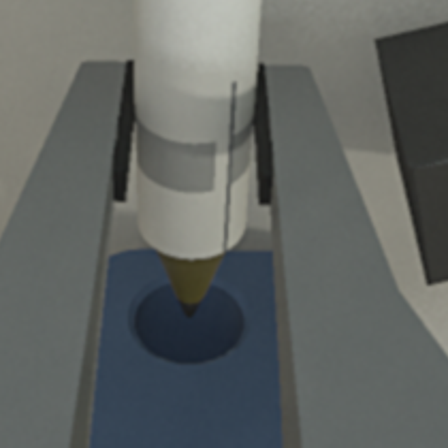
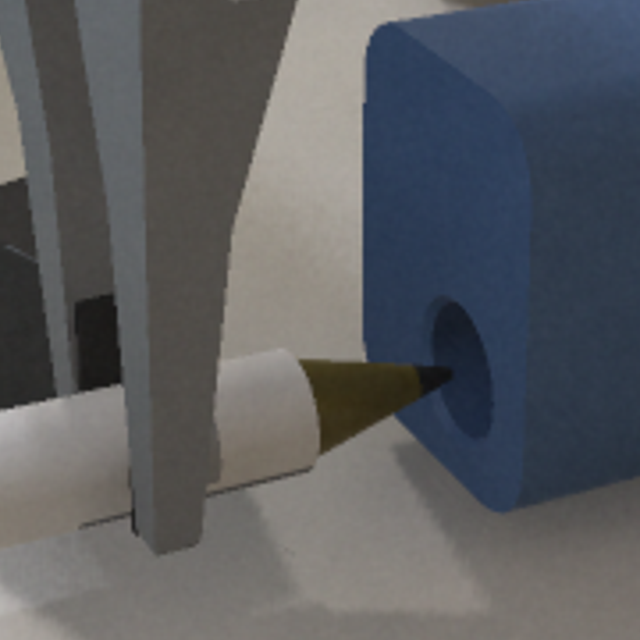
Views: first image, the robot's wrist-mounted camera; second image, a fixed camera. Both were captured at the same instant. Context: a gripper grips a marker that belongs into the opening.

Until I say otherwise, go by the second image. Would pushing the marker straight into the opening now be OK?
Yes. It's lined up and straight, so push it straight in.
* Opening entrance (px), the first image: (189, 316)
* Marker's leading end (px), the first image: (189, 313)
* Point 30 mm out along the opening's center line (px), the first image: (192, 175)
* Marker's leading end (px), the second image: (451, 373)
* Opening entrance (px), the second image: (456, 372)
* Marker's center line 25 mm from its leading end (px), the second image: (260, 418)
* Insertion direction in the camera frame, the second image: [0.86, -0.16, 0.48]
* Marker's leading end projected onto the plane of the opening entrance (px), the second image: (456, 372)
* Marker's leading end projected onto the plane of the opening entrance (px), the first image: (189, 316)
